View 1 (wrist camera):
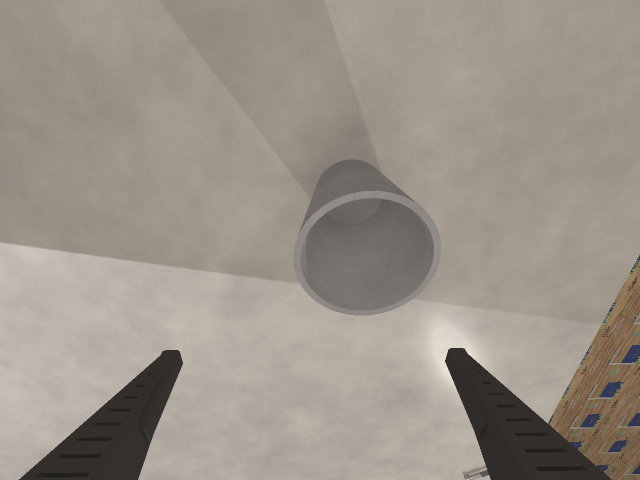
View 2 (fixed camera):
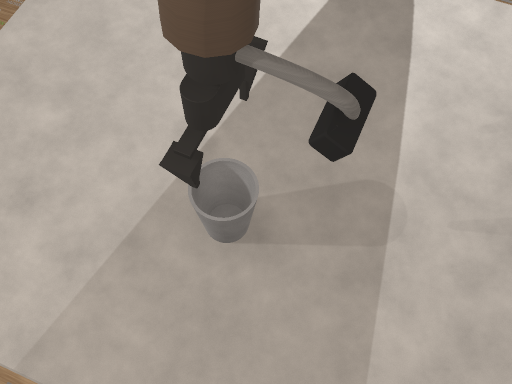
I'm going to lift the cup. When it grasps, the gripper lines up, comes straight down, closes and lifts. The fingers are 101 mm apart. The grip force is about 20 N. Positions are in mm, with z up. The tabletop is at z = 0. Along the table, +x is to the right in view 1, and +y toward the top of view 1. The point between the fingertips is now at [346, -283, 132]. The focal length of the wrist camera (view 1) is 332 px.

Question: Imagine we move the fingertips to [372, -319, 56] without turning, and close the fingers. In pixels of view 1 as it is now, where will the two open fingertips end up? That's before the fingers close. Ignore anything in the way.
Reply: [275, 299] and [434, 299]

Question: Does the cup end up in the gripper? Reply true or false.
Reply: false
